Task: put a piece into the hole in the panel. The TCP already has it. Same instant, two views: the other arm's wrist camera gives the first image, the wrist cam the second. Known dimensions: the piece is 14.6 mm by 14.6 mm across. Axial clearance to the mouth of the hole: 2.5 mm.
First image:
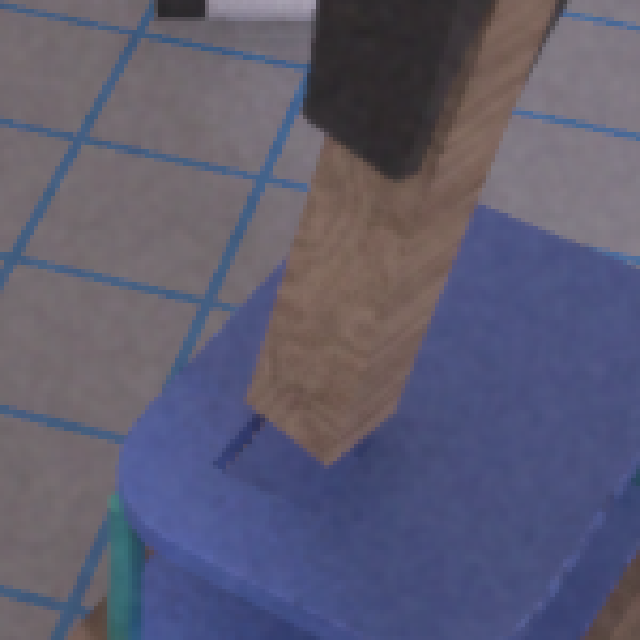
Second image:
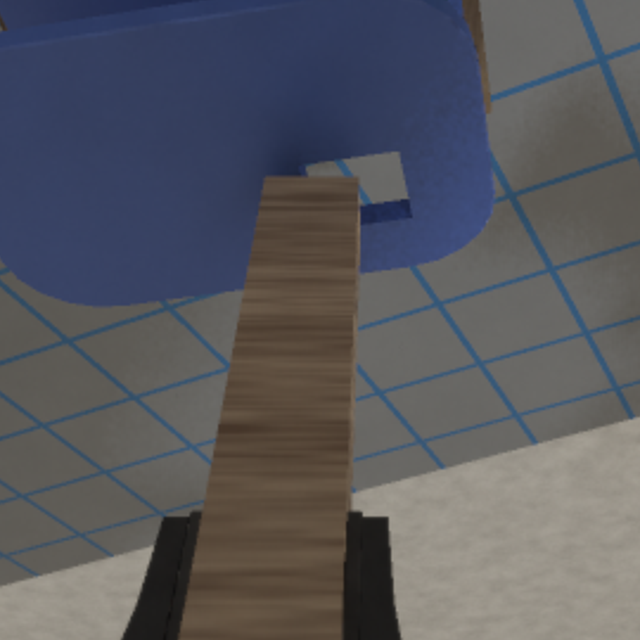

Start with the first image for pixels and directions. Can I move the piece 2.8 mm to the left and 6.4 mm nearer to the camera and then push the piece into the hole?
No. Tilt the piece's rear end 8° to the left and 3° further from the camera, pivoting on its leading end. Turn it 9° anticlockwise, as seen from its rear end. Then make that move, and slide it straight in.
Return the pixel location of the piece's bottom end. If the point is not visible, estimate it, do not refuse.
[319, 409]
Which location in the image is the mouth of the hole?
[292, 453]
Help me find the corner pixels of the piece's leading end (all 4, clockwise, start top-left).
[244, 403], [312, 352], [393, 414], [326, 468]
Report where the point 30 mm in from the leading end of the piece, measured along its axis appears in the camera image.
[374, 251]
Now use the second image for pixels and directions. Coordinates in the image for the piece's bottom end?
[313, 211]
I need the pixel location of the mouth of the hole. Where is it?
[357, 192]
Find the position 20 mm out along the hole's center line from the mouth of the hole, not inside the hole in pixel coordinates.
[359, 300]
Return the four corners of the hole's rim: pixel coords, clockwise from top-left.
[298, 165], [398, 151], [412, 217], [318, 231]
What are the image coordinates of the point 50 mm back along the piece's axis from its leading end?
[280, 528]
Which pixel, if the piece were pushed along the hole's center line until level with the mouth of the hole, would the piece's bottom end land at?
[314, 199]
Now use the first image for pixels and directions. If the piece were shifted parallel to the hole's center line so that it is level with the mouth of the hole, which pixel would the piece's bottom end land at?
[317, 421]
